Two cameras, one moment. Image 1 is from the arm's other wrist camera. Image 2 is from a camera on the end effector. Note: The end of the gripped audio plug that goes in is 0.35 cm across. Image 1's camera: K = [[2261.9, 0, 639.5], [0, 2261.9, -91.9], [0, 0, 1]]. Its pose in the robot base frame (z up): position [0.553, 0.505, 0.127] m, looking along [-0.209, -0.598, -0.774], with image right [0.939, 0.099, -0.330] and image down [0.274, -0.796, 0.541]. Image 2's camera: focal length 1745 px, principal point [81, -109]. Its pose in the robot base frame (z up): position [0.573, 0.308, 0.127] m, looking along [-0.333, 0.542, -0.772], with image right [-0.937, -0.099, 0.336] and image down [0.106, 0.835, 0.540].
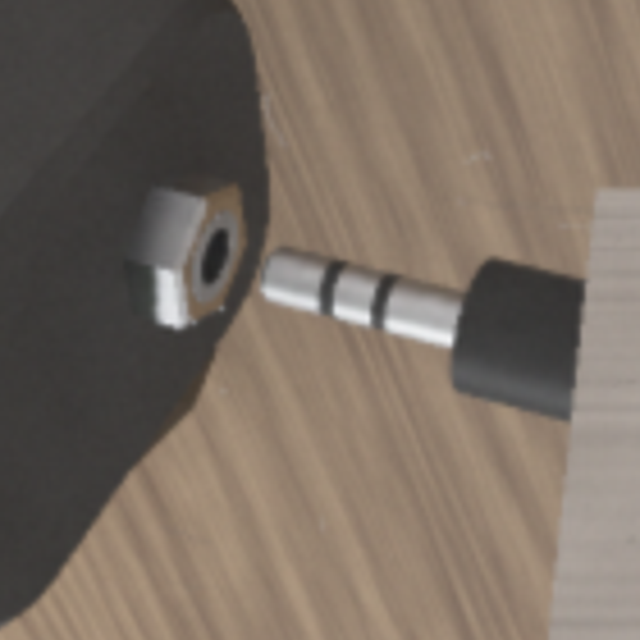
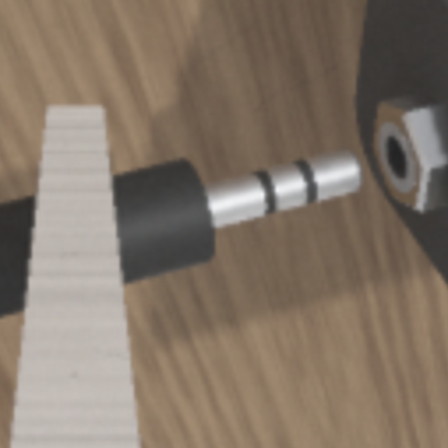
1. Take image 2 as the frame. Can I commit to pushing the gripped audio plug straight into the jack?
Yes. It's lined up and straight, so guide it straight in.
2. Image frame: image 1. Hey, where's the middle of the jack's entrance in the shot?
[214, 256]
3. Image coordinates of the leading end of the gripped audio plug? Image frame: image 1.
[269, 270]
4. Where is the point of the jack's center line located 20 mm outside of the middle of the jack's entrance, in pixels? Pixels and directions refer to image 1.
[511, 334]
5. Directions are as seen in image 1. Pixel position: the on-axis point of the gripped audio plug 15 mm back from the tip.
[492, 328]
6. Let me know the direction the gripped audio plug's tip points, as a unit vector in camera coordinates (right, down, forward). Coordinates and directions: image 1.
[-0.94, -0.19, 0.27]
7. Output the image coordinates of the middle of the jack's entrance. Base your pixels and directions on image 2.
[396, 157]
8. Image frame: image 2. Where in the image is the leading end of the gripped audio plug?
[355, 168]
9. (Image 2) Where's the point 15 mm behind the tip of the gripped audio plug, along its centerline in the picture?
[182, 213]
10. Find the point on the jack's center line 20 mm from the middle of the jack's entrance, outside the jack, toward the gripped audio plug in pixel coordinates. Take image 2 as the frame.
[168, 216]
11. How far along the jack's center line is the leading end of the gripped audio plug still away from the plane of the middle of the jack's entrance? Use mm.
3.8 mm
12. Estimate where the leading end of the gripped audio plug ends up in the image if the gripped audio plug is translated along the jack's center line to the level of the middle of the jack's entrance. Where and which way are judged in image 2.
[397, 157]
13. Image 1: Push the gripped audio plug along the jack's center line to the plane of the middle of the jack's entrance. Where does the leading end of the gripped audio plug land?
[214, 256]
